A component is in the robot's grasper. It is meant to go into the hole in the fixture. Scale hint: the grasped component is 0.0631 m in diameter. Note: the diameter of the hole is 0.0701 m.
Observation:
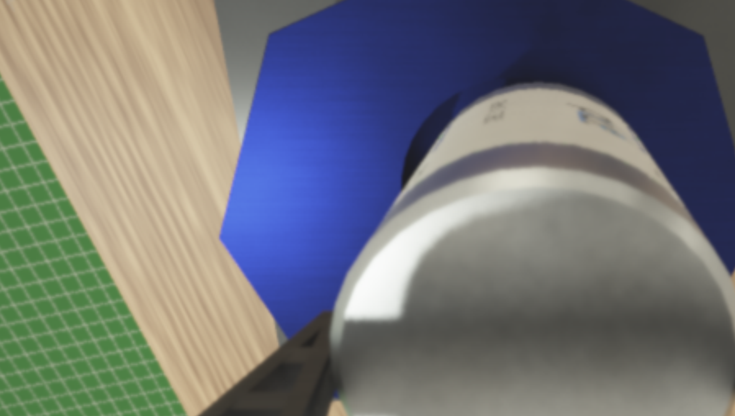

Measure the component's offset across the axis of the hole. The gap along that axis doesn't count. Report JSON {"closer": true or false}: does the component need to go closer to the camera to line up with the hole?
{"closer": false}
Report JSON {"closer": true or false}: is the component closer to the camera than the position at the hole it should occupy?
{"closer": true}
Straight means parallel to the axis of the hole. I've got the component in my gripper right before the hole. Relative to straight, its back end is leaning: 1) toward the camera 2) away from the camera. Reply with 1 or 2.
1
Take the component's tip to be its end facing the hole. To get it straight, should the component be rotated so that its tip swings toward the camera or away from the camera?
Toward the camera
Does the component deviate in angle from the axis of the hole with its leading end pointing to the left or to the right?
right
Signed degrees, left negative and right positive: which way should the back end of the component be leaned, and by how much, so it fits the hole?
+3°
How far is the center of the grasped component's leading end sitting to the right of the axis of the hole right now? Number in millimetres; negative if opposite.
+6.2
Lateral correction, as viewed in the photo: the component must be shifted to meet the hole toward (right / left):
Left
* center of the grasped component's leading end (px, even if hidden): (538, 196)
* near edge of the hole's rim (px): (504, 78)
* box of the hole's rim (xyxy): [400, 78, 630, 295]
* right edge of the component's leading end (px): (642, 187)
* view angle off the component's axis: 18 degrees
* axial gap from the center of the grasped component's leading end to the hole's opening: 13.7 mm
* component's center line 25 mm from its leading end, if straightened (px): (543, 229)
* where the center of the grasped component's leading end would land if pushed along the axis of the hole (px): (536, 181)
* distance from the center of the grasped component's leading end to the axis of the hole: 7.3 mm
